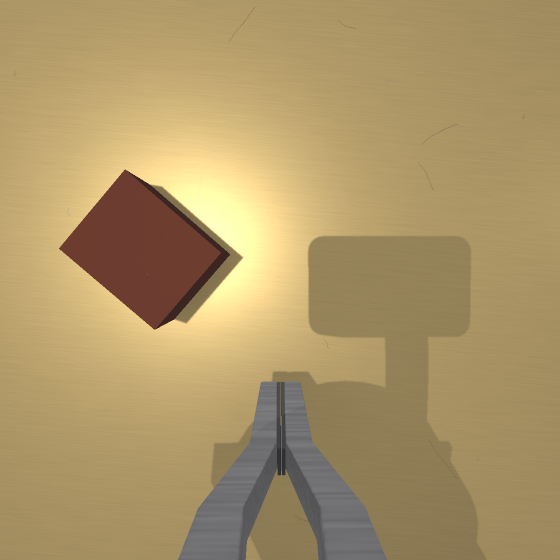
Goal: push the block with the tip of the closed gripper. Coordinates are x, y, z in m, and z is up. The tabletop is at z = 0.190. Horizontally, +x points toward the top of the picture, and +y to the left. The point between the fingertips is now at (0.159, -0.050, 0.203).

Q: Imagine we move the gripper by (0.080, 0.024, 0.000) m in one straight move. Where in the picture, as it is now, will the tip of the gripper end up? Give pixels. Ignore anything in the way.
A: (210, 166)

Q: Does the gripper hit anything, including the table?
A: Yes.

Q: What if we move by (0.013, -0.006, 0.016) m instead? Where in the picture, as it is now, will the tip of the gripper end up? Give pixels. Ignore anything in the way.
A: (301, 374)
